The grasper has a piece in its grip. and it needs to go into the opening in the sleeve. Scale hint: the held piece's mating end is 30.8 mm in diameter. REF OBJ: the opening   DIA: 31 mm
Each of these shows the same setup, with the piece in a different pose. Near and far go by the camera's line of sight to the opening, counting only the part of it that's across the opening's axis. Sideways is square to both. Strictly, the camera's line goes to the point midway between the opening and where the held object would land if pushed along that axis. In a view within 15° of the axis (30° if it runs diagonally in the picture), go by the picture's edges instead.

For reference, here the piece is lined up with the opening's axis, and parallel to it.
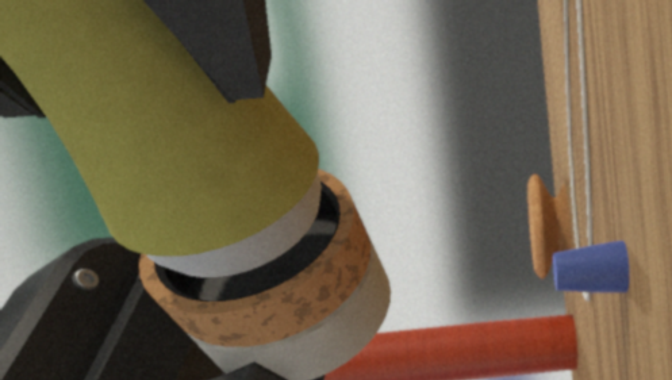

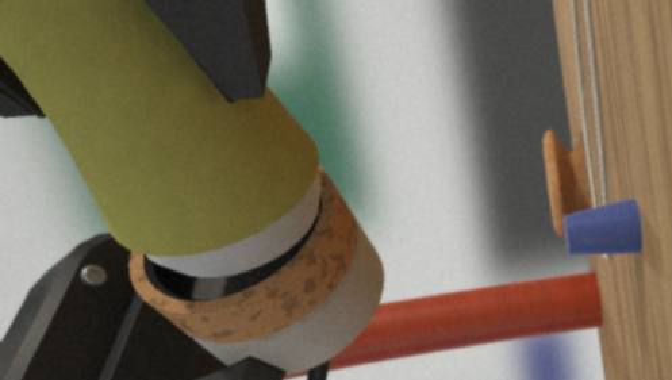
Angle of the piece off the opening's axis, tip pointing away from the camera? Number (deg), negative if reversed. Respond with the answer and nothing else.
0
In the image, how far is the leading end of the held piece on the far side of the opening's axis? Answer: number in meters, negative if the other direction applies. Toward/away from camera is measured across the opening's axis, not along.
-0.0019
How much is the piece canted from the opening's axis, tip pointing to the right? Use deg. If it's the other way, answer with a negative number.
-6
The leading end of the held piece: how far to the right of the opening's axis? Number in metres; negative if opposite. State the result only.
0.0017

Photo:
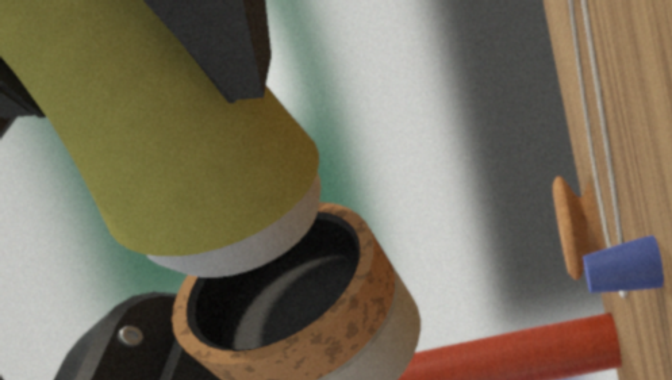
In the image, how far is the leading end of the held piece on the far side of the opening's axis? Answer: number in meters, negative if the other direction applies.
0.0068
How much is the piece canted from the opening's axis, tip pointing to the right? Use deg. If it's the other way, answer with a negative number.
-5

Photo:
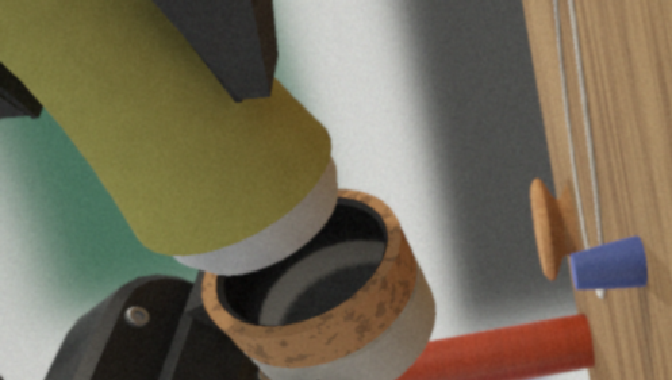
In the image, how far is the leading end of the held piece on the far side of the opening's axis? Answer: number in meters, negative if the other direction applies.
0.0020
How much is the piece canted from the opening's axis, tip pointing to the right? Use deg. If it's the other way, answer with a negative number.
4
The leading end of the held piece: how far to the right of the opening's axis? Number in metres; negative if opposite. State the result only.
-0.0014
